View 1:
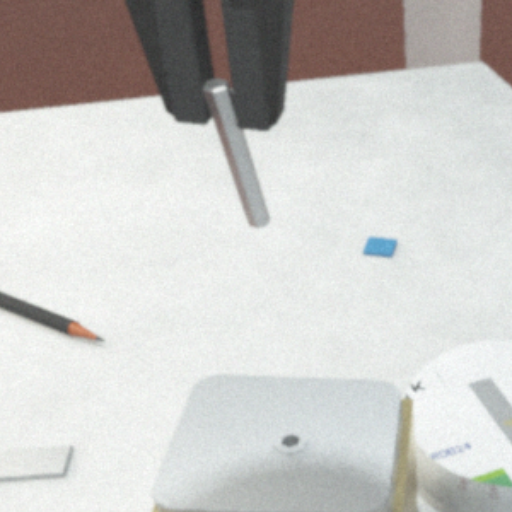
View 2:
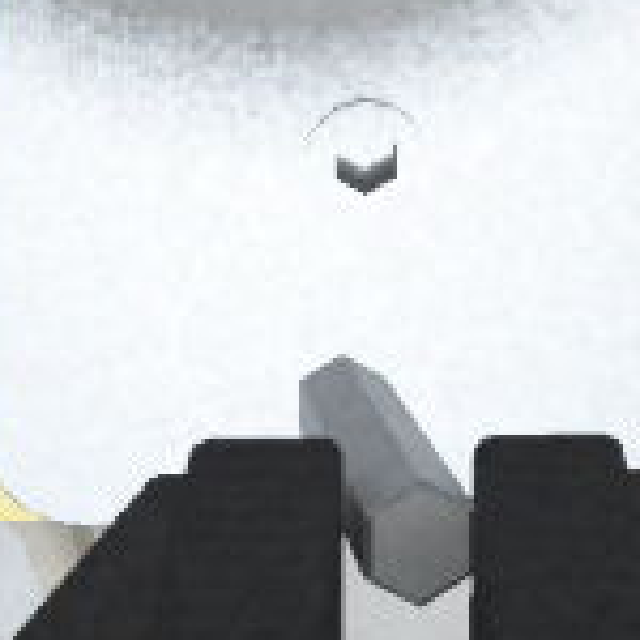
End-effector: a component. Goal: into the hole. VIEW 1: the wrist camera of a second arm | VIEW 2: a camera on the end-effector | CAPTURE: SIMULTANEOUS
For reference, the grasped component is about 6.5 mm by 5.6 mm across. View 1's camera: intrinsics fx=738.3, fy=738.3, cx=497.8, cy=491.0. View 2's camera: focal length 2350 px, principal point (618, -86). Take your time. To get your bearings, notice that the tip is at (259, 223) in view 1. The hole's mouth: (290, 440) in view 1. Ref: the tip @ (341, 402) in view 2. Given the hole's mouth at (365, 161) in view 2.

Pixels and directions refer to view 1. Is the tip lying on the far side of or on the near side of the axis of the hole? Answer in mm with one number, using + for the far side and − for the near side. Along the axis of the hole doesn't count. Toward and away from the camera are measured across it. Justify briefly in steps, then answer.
Tip at (259, 223), hole at (290, 440)
Gap along the axis ≈ 86.0 mm
Pushed straight in, it lands at (303, 441)
Its miss has a component of 3.0 px to the near side
Scale that way ≈ 1.91 px/mm
Offset = 3.0 / 1.91 = 1.6 mm
Answer: -1.6
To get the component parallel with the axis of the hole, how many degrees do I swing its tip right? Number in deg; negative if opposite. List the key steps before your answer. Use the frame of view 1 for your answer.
Tip at (259, 223)
30 mm back along its center line: (225, 116)
If it were straight, that would be at (237, 110)
The difference has a component of 12.9 px left
At about 4.2 px/mm, that's 12.9 / 4.2 = 3.1 mm
Its rear end leans asin(3.1 / 30) = 6° that way, so its tip points right
Answer: -6
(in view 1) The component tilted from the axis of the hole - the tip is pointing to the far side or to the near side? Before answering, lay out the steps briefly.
If it were straight, the component would be seen about 62° from end-on
It's seen about 58° from end-on
Its rear end leans 62 - 58 = 4° to the near side, so its tip points to the far side
Answer: Far side
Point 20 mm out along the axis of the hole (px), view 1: (281, 399)
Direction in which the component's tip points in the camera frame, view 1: [0.02, 0.58, 0.81]
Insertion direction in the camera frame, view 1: [-0.06, 0.66, 0.75]
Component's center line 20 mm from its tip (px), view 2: (378, 467)
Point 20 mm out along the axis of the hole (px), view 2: (373, 201)
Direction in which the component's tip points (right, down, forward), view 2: [-0.22, 0.02, 0.98]
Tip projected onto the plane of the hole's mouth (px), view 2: (319, 159)
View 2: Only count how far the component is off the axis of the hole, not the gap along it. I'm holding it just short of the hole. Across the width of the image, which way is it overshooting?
To the left.
